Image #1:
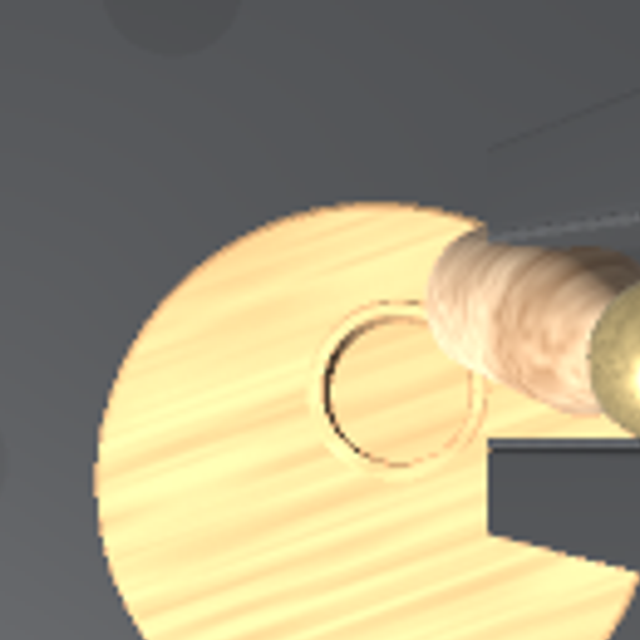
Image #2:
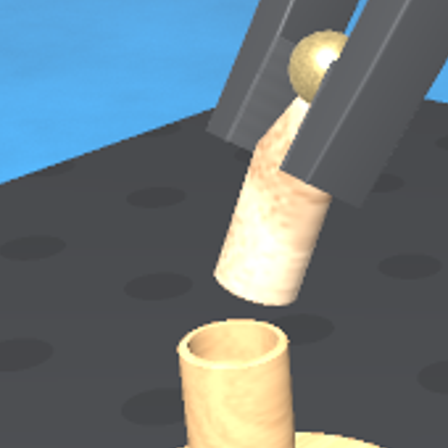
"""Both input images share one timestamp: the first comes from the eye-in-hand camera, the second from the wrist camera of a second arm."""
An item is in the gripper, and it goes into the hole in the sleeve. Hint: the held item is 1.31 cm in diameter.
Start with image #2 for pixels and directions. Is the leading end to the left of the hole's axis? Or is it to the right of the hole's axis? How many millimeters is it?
right, 4.0 mm
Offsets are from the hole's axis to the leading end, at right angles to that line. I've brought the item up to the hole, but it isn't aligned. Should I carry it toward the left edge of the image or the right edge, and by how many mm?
The left edge, 4.0 mm
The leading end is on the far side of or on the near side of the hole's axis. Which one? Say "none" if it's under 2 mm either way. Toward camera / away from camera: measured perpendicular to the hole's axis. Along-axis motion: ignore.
far side
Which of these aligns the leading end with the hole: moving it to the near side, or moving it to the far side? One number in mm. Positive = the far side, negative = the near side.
-10.9
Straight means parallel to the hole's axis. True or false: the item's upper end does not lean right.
false
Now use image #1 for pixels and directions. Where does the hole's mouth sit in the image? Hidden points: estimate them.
[398, 389]
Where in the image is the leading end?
[494, 298]
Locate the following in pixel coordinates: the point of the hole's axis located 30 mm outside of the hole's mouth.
[389, 378]
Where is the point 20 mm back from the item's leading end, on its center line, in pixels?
[579, 328]
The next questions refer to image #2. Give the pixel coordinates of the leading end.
[255, 286]
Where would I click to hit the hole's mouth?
[233, 341]
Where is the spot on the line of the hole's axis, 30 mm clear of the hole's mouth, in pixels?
[216, 154]
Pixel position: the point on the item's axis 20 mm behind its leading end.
[293, 173]
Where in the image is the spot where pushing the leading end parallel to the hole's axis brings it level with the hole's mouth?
[256, 309]
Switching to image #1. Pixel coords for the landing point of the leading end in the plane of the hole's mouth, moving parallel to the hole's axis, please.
[493, 301]
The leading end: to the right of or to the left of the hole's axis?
right
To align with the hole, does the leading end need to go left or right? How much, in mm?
left, 8.5 mm
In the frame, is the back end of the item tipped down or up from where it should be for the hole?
down
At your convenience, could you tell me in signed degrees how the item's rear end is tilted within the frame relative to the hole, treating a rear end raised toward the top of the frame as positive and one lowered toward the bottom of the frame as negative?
-11°
